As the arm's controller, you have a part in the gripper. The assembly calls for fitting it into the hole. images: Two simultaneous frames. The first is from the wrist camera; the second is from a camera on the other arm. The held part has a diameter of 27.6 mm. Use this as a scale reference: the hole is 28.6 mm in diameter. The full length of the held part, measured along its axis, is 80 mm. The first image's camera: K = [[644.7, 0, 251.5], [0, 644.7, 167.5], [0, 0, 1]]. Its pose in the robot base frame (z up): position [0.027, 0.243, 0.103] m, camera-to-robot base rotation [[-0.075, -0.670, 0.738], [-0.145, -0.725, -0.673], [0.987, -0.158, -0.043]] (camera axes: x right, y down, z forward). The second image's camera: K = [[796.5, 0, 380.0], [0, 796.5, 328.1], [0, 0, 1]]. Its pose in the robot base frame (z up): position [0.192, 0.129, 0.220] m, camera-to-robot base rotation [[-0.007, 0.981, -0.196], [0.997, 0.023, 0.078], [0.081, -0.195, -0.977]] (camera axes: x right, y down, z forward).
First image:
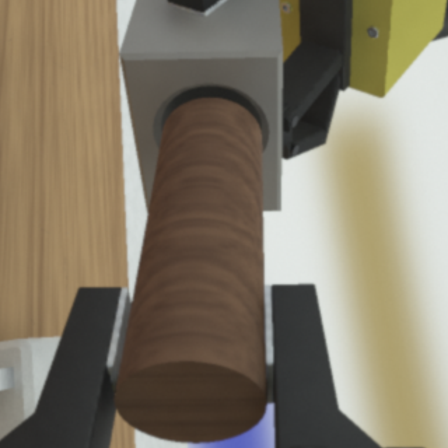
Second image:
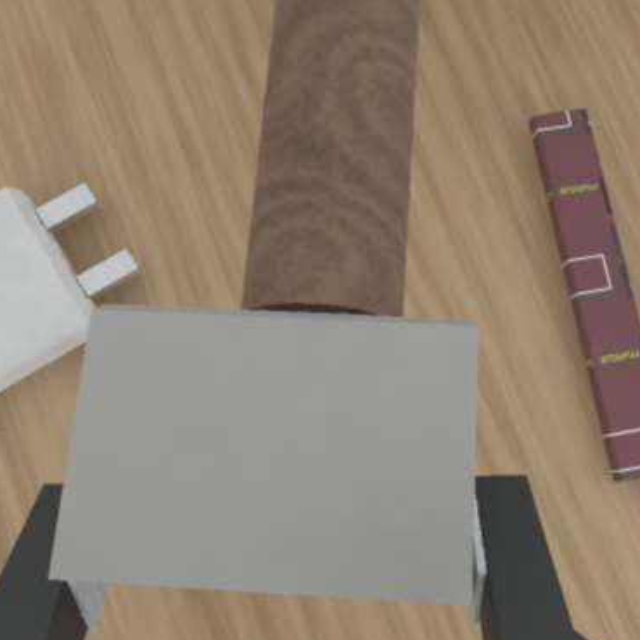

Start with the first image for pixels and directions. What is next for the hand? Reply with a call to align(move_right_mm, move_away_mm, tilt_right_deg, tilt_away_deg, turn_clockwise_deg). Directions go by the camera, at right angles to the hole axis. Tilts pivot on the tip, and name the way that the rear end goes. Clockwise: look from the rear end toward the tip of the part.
align(-0.4, -0.2, 0, 0, 0)
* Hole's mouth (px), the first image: (211, 132)
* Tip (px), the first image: (212, 139)
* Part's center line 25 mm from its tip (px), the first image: (207, 200)
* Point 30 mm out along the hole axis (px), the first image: (205, 206)
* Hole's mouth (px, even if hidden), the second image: (321, 344)
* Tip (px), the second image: (321, 327)
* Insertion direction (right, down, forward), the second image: [-0.06, 0.96, -0.27]
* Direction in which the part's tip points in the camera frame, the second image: [-0.06, 0.96, -0.27]
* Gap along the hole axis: 0.28 cm
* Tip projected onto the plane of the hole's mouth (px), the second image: (320, 343)
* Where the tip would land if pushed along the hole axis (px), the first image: (212, 133)
